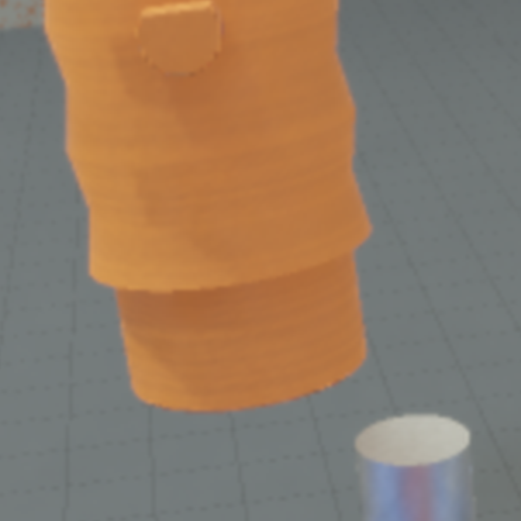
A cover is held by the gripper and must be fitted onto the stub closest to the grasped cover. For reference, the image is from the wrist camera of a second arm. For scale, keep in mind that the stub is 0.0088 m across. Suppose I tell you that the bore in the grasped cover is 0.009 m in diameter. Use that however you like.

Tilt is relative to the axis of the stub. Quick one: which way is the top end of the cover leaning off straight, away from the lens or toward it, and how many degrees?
Away from the lens, 4°
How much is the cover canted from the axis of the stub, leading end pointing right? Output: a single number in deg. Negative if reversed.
3
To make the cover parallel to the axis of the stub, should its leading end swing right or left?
Left
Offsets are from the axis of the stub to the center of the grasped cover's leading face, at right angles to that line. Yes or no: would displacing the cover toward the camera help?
Yes
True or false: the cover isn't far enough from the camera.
False
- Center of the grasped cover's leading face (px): x=250, y=370
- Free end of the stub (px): x=412, y=439
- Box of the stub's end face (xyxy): [356, 415, 469, 465]
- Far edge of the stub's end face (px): x=408, y=416
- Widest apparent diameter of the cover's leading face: 236 px
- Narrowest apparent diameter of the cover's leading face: 74 px
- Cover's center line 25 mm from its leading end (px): x=200, y=57
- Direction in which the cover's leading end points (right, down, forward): [0.13, 0.95, 0.29]
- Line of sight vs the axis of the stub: 64°
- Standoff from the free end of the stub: 4.1 mm
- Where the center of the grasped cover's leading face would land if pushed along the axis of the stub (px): x=255, y=417
